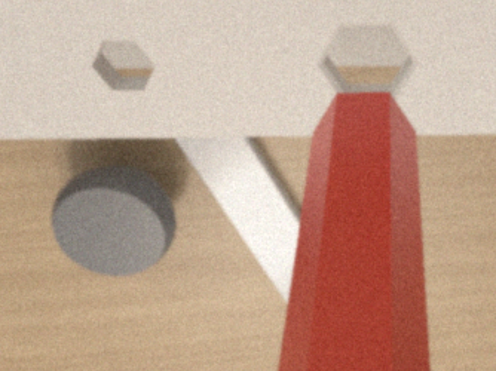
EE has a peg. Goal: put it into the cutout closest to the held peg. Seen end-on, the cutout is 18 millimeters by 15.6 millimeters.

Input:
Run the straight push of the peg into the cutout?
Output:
Yes. It's lined up and straight, so slide it straight in.
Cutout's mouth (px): (367, 63)
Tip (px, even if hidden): (364, 129)
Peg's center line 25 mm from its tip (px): (360, 217)
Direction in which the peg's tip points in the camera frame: [-0.01, -0.51, 0.86]
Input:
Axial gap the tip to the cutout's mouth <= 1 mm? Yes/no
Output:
No
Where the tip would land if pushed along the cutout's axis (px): (367, 63)
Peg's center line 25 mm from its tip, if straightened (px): (360, 216)
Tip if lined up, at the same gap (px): (365, 129)
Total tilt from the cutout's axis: 0°
